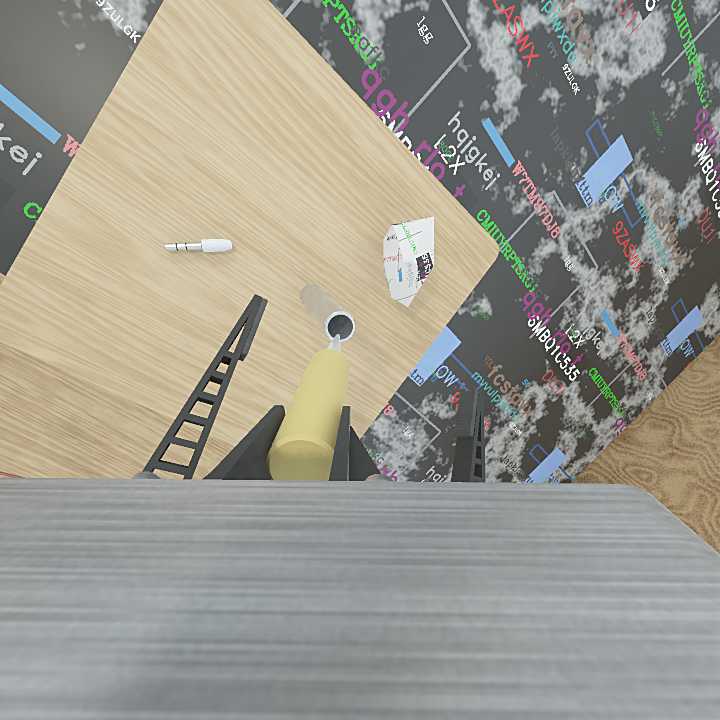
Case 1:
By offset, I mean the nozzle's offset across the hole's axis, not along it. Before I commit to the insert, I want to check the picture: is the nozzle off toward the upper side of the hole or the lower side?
It's off toward the lower side in the picture.

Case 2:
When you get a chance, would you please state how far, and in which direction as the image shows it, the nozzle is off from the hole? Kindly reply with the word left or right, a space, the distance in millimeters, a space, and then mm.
left 3.8 mm

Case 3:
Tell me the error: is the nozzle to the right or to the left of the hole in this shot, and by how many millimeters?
To the left, 3.8 millimeters

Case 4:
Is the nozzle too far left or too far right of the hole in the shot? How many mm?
Left, 3.8 mm

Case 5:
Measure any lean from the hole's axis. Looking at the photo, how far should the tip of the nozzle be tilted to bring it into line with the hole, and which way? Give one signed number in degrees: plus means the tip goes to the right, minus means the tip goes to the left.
-15°

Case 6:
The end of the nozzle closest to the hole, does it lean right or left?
It leans right.

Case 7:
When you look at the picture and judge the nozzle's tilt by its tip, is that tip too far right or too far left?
The tip is too far right.
